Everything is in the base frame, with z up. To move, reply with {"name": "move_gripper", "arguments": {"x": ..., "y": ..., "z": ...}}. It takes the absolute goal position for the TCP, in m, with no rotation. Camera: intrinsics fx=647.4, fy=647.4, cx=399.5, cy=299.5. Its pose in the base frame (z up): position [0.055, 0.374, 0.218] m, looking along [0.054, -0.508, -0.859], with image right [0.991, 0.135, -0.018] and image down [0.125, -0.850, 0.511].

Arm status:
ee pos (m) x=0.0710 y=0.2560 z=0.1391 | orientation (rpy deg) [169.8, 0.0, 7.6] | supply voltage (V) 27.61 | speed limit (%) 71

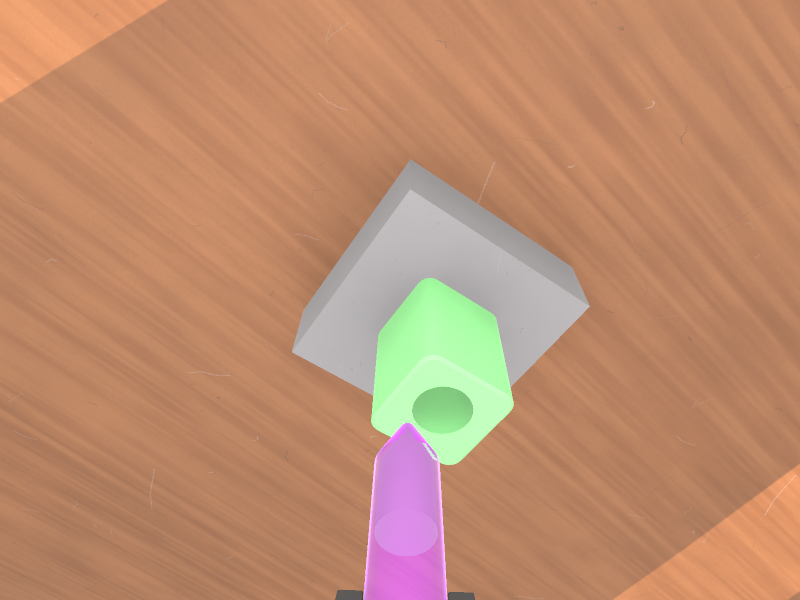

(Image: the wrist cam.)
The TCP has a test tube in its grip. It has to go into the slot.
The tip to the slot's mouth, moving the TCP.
{"name": "move_gripper", "arguments": {"x": 0.0811, "y": 0.2565, "z": 0.1302}}
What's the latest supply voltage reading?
27.61 V
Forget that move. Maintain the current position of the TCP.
{"name": "move_gripper", "arguments": {"x": 0.0710, "y": 0.2560, "z": 0.1391}}
